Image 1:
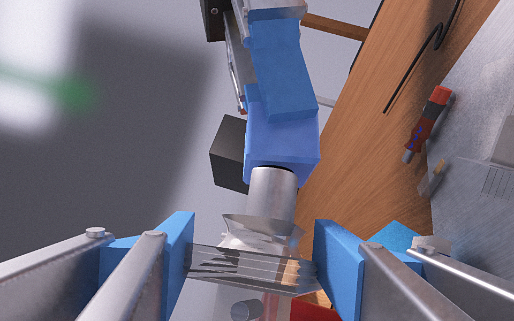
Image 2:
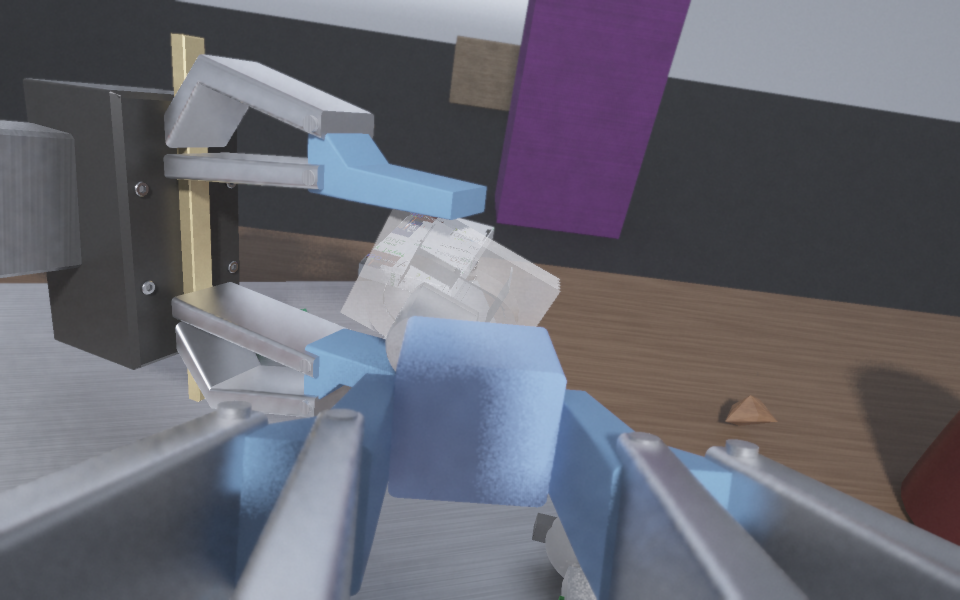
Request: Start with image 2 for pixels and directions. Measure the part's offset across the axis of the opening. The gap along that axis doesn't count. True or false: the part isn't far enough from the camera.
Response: True
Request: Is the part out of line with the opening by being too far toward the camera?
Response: Yes
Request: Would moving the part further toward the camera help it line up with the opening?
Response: No
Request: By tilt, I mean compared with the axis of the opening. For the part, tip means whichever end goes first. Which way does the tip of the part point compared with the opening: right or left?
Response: Left
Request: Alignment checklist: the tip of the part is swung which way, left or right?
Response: left
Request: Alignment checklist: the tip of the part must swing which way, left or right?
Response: right
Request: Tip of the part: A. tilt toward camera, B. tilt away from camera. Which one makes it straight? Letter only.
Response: A
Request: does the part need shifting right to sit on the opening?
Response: yes
